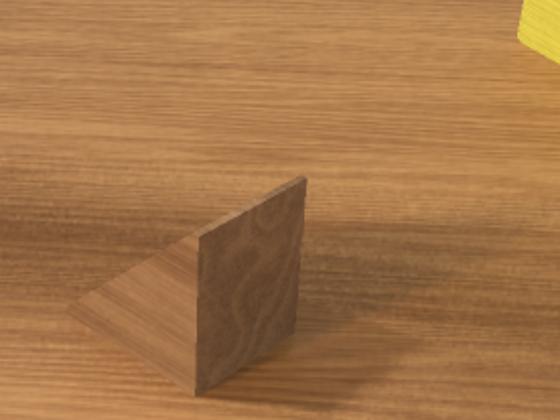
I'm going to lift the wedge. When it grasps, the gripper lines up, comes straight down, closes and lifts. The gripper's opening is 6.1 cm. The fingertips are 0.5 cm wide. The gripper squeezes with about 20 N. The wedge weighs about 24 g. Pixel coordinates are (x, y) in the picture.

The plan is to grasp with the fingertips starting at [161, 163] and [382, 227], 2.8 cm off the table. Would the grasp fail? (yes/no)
yes
